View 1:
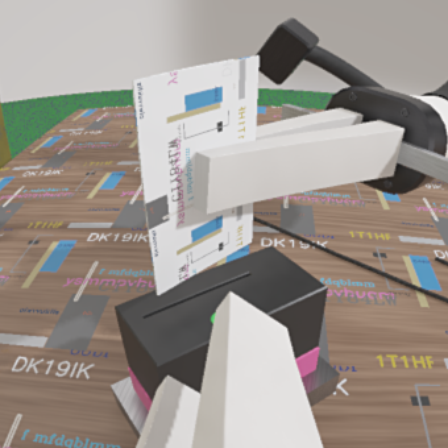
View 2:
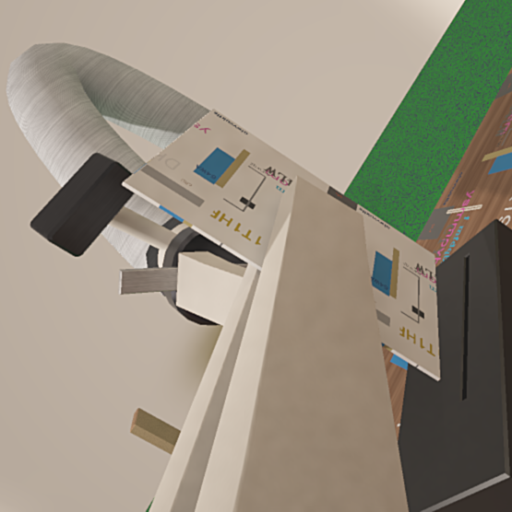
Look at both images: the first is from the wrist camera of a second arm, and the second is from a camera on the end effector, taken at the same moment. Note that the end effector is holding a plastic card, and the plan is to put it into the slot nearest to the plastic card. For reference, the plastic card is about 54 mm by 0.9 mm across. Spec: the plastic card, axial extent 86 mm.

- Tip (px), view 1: (207,266)
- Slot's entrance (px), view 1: (199,293)
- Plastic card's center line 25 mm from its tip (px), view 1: (205,217)
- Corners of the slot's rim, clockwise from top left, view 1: (143,315), (248,272), (250,274), (145,317)
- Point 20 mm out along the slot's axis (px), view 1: (197,255)
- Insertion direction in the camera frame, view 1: [-0.03, 0.76, 0.65]
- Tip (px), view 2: (436,308)
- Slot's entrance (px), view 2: (465,316)
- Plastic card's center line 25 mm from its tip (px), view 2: (365,262)
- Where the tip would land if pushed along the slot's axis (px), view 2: (467,329)
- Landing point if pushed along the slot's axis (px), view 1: (208,288)
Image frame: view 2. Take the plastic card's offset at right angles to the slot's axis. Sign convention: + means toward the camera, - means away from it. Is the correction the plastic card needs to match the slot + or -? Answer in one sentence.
The correction is -.
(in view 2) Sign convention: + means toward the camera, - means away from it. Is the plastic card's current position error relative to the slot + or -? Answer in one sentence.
The error is +.
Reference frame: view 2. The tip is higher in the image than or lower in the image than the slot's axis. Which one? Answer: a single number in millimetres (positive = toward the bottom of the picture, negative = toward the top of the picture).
+2.6
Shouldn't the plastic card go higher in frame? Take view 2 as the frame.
Yes
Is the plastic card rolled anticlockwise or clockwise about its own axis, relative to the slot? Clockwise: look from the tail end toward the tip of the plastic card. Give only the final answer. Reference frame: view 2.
Anticlockwise
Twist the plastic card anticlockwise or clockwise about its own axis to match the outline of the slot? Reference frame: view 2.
Clockwise
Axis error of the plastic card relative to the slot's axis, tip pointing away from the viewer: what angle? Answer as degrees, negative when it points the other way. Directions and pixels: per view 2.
-3
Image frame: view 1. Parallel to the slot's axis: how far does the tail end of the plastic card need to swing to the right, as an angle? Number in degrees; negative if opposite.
0
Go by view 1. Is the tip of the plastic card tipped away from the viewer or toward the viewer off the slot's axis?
Away
